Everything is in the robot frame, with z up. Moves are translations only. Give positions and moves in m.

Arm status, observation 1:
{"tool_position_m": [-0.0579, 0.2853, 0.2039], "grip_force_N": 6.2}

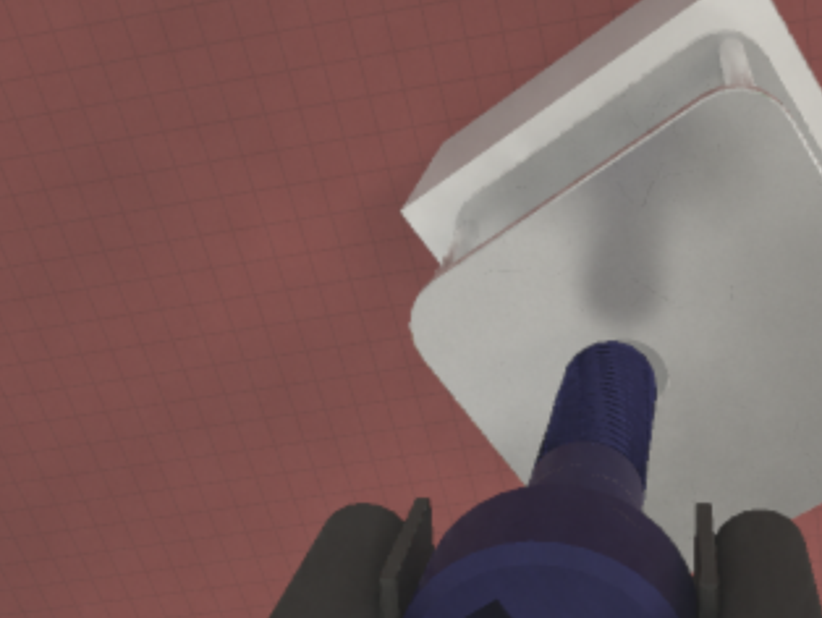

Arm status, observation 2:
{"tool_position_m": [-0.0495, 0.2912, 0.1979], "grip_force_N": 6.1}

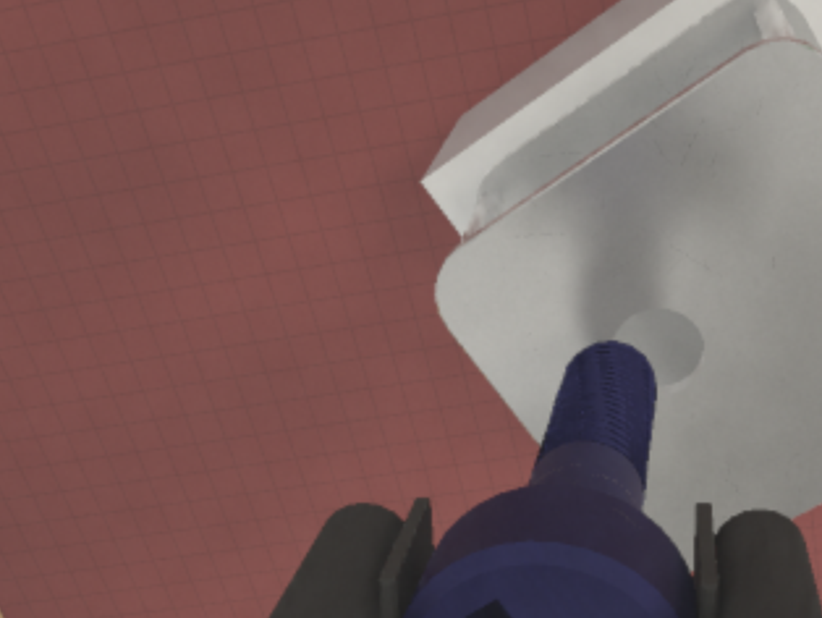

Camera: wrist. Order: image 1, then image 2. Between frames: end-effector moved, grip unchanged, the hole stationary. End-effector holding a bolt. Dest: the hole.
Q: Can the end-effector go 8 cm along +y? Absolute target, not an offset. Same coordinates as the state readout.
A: [-0.0495, 0.3712, 0.1979]
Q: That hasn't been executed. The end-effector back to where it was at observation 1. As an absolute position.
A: [-0.0579, 0.2853, 0.2039]
